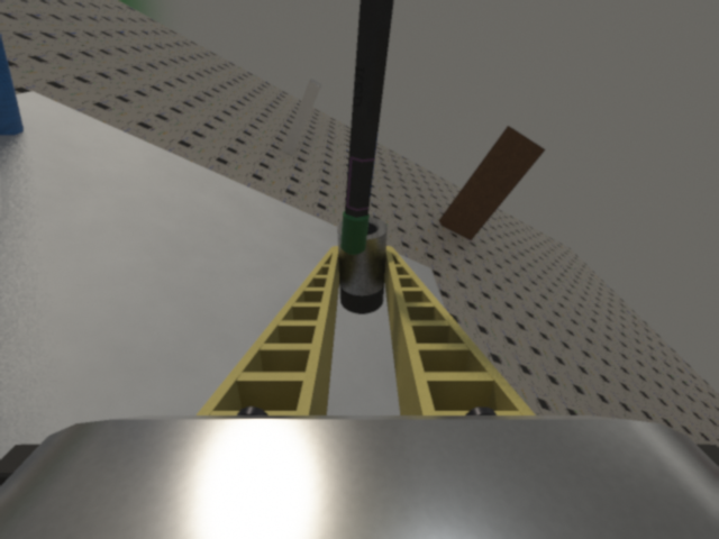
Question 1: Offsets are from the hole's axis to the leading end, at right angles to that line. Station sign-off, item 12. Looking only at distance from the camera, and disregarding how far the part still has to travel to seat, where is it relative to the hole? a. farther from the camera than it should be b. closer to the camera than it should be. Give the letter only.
b
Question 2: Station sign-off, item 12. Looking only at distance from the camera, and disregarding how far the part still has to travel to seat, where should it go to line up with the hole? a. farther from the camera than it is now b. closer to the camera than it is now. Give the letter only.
a
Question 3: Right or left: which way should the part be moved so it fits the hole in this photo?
right
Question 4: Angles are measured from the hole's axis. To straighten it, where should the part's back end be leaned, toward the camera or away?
It should be leaned away from the camera.
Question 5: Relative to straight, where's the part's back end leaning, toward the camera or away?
It's leaning toward the camera.
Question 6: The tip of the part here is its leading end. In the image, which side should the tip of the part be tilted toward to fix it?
Right
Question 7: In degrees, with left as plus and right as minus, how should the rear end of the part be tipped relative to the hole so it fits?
+5°
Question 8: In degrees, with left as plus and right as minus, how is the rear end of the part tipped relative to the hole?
-5°
